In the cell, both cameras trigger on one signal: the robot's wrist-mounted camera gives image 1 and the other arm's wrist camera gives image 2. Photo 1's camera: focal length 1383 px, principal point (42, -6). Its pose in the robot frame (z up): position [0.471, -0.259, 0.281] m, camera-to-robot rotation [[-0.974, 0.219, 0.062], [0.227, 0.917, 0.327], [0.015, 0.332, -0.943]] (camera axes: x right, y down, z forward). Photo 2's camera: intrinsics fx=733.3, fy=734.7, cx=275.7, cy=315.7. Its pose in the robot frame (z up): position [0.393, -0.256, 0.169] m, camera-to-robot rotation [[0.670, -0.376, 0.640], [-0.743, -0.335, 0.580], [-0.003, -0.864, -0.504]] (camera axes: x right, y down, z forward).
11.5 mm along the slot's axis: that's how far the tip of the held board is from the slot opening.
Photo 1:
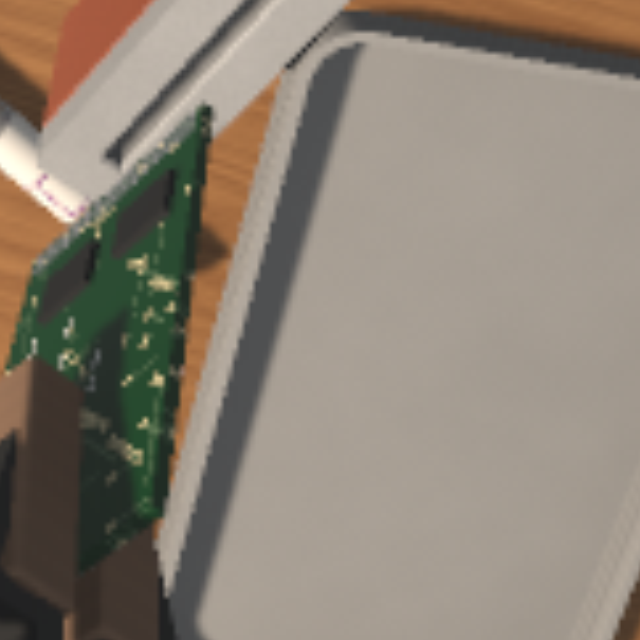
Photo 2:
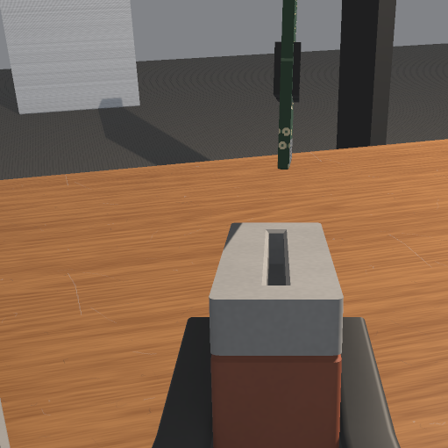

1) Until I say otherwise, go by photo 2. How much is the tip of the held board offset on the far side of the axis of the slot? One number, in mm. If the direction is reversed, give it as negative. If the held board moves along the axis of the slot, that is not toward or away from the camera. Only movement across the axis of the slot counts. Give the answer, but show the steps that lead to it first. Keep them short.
Photo 2: tip at (285, 164), slot at (276, 252)
Photo 1: tip at (119, 188), slot at (193, 74)
Let g be the gap along the axis, d the offset away from photo 2's camera, and s the offset to the right in photo 2
s ≈ 1.4 mm
In photo 2 it looks 14.1 mm out along the axis: 0.97 g + 0.23 d = 14.1
In photo 1 it looks -8.6 mm across the axis (right is positive): -0.59 d - 0.8 s = -8.6
Solving: g = 11.5 mm, d = 12.7 mm
So: 12.7
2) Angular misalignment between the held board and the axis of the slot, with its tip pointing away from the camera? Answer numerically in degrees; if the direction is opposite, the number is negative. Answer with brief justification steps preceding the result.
If it were straight, the held board would be seen about 84° from end-on
It's seen about 88° from end-on
Its back end leans 88 - 84 = 4° away from the camera, so its tip points toward the camera
So: -4
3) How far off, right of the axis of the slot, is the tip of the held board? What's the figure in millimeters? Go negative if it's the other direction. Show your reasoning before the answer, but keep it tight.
Tip at (285, 164), slot at (276, 252)
Gap along the axis ≈ 11.5 mm
Pushed straight in, it lands at (285, 235)
Its miss has a component of 9.0 px right
Scale that way ≈ 6.38 px/mm
Offset = 9.0 / 6.38 = 1.4 mm
So: 1.4
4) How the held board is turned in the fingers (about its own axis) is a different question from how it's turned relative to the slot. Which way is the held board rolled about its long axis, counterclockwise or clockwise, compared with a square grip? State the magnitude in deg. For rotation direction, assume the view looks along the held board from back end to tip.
counterclockwise, 6 degrees
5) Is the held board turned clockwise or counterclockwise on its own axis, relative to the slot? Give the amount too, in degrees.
clockwise, 2 degrees
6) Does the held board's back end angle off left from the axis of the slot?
no
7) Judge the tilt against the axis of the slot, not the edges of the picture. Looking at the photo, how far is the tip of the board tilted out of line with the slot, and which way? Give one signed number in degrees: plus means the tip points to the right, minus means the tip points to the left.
-2°
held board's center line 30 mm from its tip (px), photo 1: (82, 374)
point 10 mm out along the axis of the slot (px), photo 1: (192, 120)
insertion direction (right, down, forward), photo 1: [0.11, -0.49, 0.87]
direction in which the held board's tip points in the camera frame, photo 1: [0.17, -0.52, 0.84]
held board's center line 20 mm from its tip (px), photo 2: (290, 31)
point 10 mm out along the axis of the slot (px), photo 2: (276, 185)
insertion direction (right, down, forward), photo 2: [0.00, 0.95, 0.31]
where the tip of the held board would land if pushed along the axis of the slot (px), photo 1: (124, 133)
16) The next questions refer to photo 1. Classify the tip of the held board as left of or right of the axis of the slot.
left
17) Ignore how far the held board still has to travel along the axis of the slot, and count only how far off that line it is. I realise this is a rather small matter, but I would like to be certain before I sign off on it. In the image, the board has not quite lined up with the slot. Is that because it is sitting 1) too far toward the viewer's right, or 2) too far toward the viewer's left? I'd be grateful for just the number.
2
